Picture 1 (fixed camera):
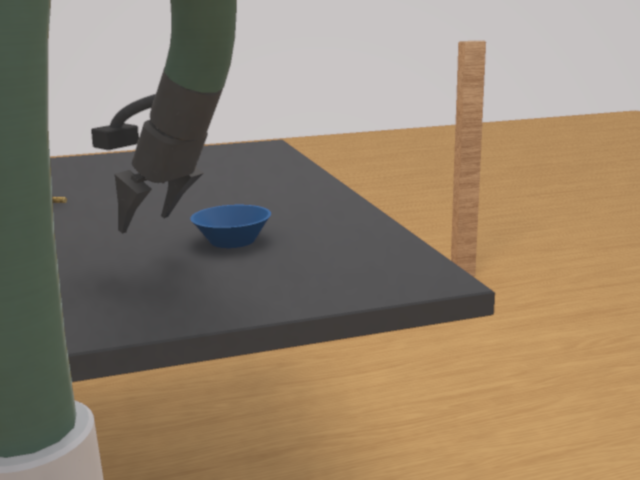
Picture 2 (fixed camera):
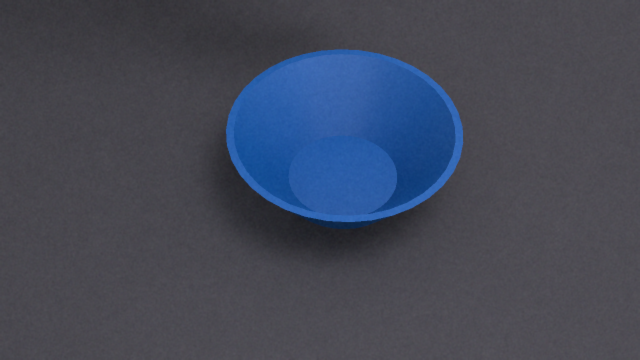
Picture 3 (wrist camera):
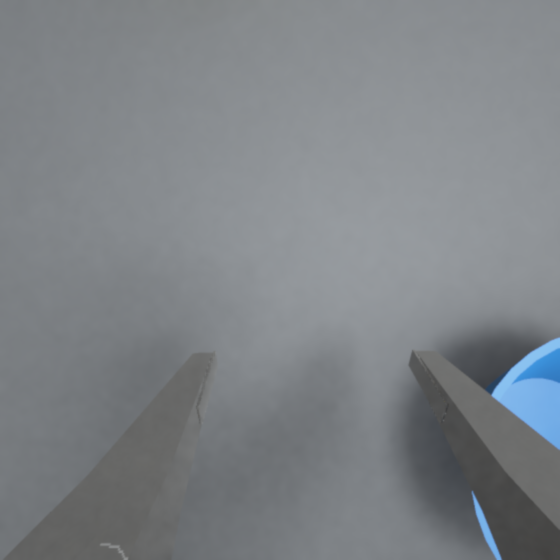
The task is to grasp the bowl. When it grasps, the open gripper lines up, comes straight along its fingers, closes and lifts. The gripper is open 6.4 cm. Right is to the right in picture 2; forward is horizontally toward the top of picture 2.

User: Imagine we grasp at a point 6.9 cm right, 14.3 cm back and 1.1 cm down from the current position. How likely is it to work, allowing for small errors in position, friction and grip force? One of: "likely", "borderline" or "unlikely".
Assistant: unlikely
